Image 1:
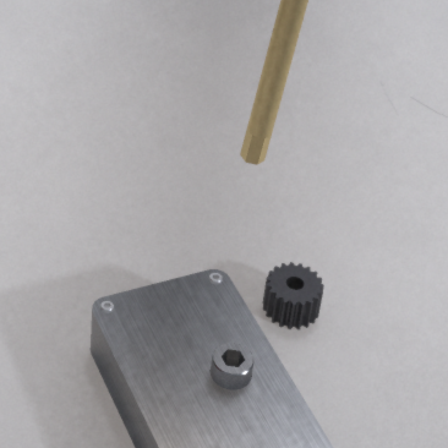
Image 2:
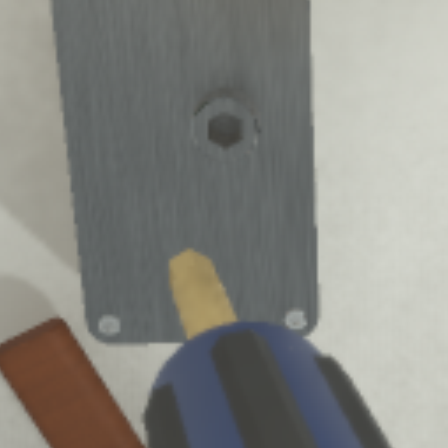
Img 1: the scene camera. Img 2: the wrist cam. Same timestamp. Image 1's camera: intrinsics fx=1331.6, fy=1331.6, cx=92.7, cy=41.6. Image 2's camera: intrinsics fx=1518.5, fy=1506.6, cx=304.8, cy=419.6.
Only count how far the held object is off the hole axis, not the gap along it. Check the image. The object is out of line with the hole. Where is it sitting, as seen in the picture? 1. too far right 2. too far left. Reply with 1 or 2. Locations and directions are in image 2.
2
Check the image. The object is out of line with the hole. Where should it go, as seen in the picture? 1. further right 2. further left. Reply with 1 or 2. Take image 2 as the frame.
1
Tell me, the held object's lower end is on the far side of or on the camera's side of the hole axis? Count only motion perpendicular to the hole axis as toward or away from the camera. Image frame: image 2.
Camera's side
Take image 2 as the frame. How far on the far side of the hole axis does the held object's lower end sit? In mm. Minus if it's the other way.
-2.9
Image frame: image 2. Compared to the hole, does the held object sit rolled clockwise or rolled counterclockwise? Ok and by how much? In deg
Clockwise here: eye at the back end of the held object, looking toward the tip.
Clockwise, 1.9°
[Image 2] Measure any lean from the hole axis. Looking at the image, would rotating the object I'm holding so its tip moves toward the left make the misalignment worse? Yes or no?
Yes
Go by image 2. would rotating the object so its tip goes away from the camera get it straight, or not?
no
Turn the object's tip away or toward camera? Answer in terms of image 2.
toward
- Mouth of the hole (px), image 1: (233, 358)
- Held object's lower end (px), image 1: (251, 158)
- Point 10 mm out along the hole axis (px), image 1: (235, 338)
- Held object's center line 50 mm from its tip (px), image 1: (291, 13)
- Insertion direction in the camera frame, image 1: [-0.03, 0.80, 0.59]
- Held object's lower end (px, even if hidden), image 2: (189, 270)
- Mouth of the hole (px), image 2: (224, 130)
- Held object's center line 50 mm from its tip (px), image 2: (230, 377)
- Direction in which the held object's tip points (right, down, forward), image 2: [-0.18, -0.37, 0.91]
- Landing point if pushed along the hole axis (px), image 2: (217, 115)
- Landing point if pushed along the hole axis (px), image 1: (225, 352)
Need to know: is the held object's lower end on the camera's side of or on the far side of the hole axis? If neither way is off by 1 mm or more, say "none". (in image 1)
Far side
